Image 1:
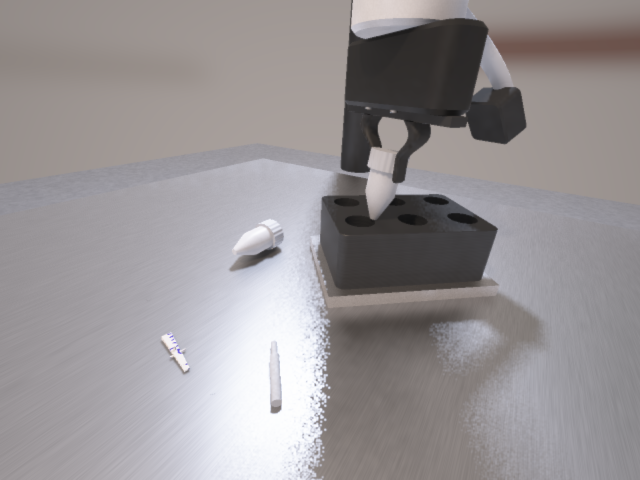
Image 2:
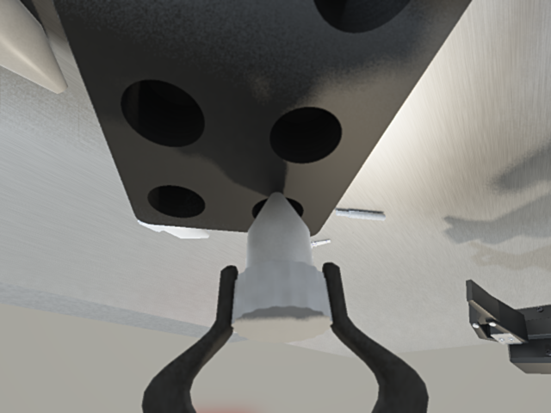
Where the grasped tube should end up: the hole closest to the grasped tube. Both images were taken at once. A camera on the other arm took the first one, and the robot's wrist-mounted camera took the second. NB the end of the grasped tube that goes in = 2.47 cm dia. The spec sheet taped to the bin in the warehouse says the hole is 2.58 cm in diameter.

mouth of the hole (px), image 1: [359, 221]
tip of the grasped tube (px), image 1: [373, 218]
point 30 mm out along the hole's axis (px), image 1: [363, 186]
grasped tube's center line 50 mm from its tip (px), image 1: [388, 160]
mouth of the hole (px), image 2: [277, 212]
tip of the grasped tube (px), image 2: [276, 197]
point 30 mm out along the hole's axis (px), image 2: [279, 270]
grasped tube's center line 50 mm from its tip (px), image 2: [281, 304]
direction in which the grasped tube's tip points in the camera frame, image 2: [-0.03, -0.72, 0.69]
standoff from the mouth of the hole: 1 mm
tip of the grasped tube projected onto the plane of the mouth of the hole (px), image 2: [276, 196]
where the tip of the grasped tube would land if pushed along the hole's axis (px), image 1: [373, 219]
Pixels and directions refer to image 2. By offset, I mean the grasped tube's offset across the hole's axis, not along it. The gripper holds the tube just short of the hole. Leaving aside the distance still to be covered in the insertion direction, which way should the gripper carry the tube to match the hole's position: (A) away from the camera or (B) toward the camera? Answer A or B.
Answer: A
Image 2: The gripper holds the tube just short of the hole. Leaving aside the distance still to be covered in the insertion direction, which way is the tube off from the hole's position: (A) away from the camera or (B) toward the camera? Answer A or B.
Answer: B
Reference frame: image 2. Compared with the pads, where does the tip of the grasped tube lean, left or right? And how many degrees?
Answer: left, 0.4°
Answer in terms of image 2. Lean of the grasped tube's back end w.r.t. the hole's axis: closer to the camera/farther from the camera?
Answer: closer
